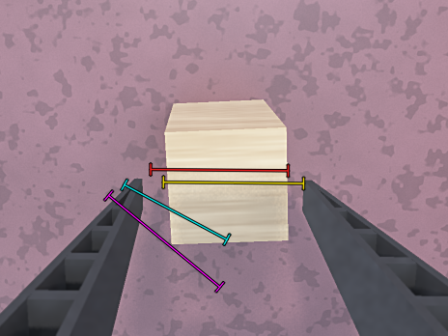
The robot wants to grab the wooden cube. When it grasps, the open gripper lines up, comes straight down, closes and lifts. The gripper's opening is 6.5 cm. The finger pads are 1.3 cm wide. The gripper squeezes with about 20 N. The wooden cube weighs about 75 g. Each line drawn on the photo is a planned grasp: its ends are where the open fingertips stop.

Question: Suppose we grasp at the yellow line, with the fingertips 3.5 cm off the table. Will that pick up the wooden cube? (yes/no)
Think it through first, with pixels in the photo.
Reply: Open fingertips: (163, 182) and (303, 183)
Way in: clear.
The fingers overlap it by 1.5 cm from their tips.
Width at the pads: 5.0 cm
Once gripped, the pads press on it head-on.
Weight: about 75 g
Center of mass: (223, 162), 0.5 cm horizontally from the middle of where it's gripped
The pads can hold that.
Answer: yes
